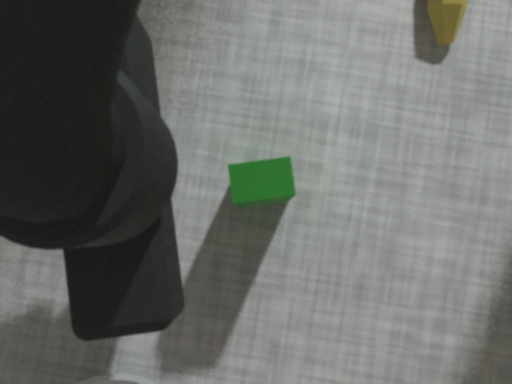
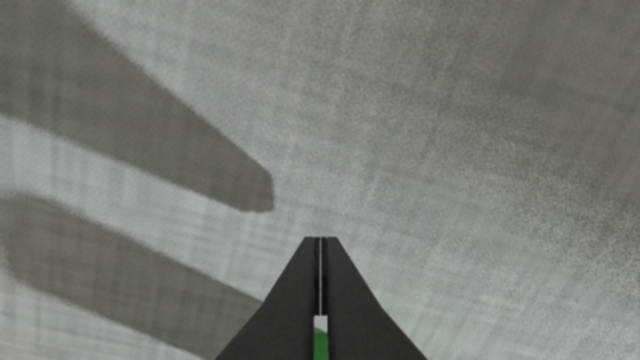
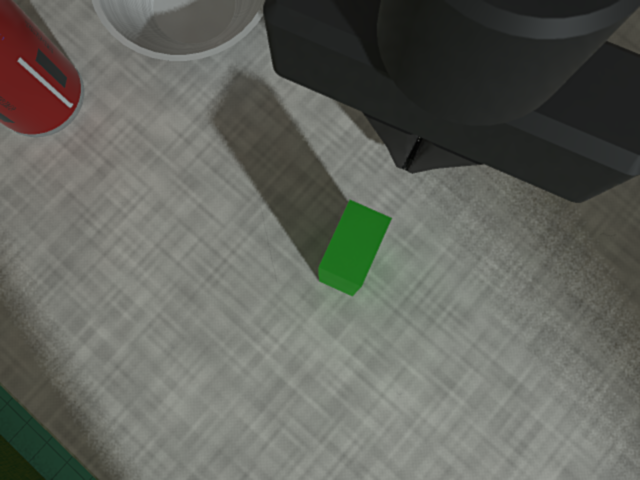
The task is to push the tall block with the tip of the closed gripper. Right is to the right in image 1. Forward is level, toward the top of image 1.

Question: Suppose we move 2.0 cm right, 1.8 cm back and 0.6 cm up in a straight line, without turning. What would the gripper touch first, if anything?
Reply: Nothing
